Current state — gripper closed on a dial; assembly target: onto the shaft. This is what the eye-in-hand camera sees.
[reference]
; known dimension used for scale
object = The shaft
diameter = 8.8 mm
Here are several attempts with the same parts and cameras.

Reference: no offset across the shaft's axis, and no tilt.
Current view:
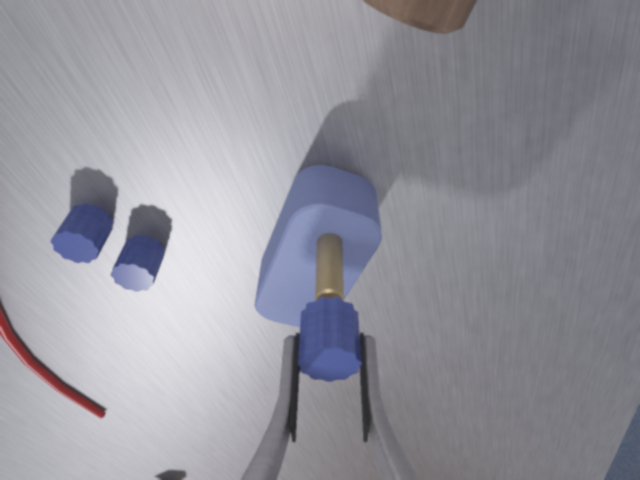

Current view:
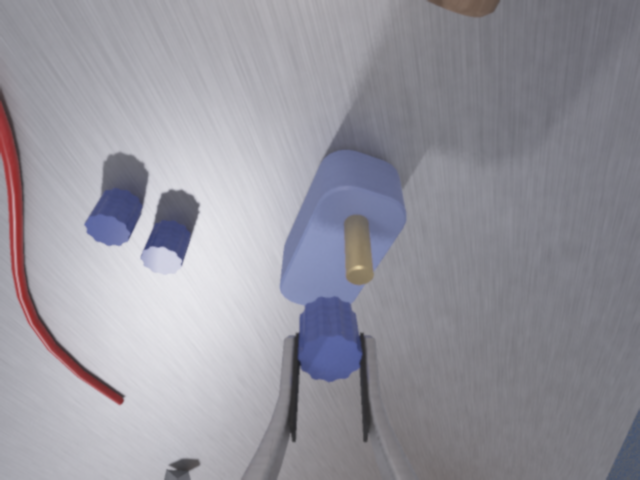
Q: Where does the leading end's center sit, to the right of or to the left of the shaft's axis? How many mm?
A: 10.0 mm left
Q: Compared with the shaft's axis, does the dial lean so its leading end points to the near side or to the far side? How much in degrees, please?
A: 13° to the far side
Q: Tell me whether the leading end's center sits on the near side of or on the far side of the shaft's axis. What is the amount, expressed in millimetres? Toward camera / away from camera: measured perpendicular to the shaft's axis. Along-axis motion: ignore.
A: 2.5 mm to the far side
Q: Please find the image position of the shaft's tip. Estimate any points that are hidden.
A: [359, 277]

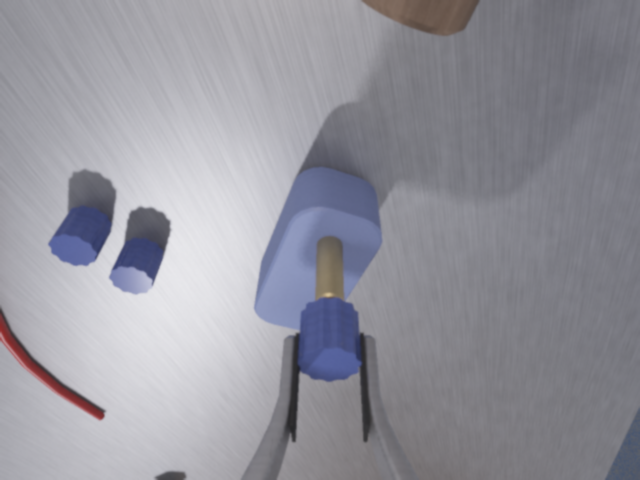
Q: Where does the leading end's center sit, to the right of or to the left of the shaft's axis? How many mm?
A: 0.0 mm
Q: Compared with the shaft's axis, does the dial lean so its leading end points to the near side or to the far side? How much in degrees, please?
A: 0°
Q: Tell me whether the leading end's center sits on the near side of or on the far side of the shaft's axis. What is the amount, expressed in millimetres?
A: 0.1 mm to the far side
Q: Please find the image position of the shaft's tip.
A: [329, 304]

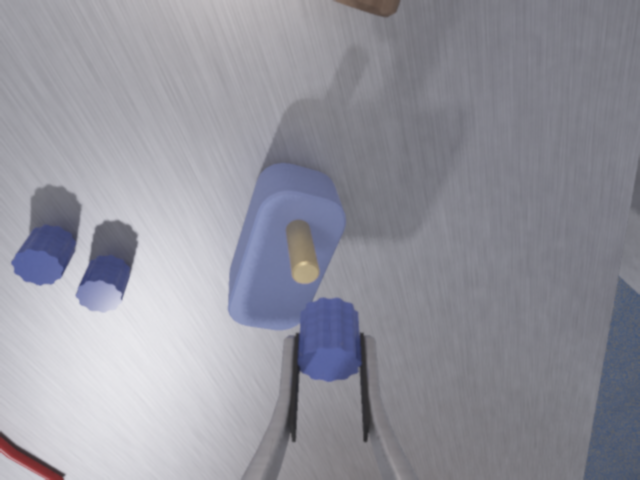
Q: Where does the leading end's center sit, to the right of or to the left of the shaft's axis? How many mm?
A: 4.5 mm right
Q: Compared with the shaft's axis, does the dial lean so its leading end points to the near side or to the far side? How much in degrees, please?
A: 7° to the near side
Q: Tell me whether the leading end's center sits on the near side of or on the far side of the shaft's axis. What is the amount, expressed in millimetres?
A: 3.9 mm to the far side
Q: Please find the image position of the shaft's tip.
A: [305, 274]

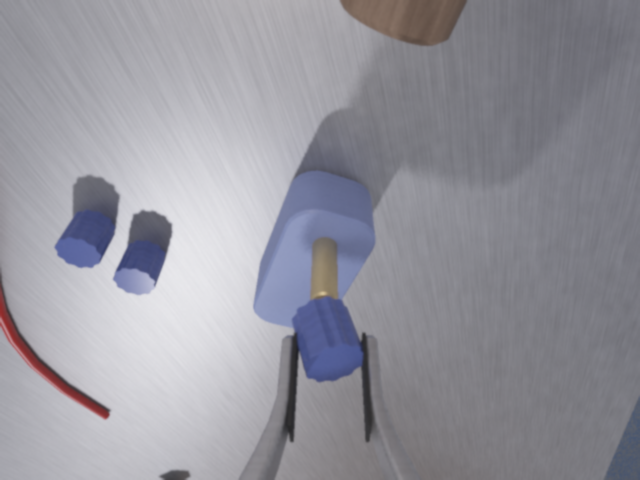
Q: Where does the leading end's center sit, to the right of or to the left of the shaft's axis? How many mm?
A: 1.2 mm left
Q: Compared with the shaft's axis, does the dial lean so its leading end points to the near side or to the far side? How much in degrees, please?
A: 1° to the far side
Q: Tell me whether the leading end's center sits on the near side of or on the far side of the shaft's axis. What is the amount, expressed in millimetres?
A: 3.7 mm to the near side
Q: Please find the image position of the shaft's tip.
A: [324, 302]

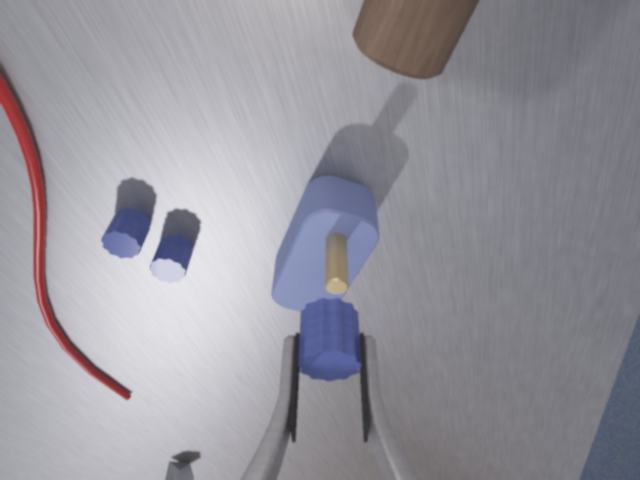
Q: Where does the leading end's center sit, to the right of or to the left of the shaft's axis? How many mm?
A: 2.5 mm left
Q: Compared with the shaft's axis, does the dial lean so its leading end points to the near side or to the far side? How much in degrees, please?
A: 4° to the near side
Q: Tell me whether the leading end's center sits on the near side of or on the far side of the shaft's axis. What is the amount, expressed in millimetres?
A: 21.1 mm to the near side
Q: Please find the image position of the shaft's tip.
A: [336, 287]

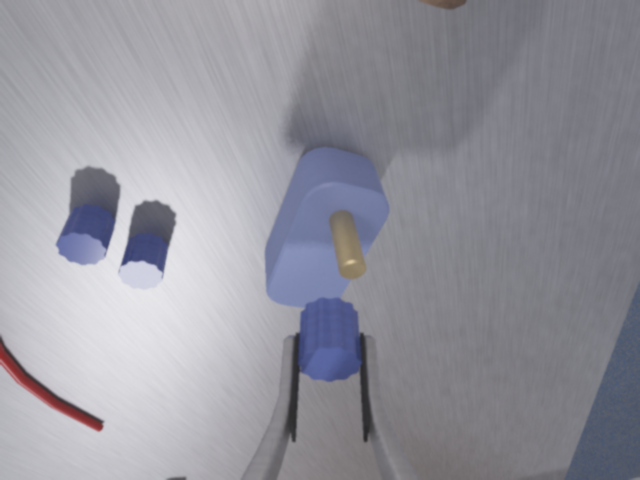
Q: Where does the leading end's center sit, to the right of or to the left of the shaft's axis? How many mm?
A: 9.7 mm left
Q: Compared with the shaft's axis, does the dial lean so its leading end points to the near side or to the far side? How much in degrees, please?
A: 1° to the far side
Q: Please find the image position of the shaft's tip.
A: [353, 271]

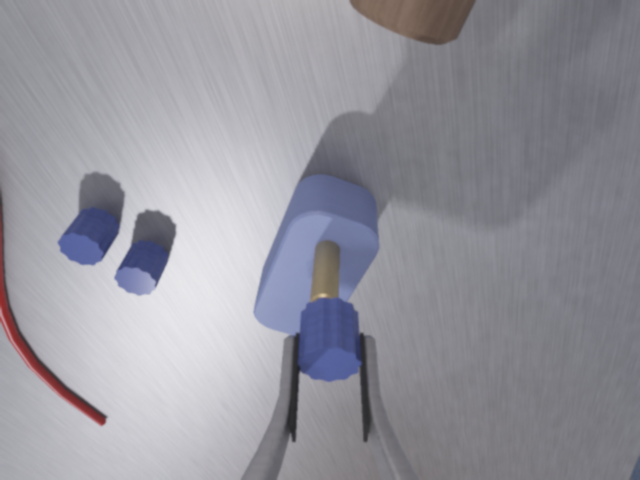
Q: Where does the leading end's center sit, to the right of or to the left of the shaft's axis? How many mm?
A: 1.8 mm right
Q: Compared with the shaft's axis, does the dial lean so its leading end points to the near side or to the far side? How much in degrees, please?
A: 3° to the near side
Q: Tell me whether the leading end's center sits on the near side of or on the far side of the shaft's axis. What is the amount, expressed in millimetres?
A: 1.8 mm to the near side
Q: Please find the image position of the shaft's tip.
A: [323, 305]
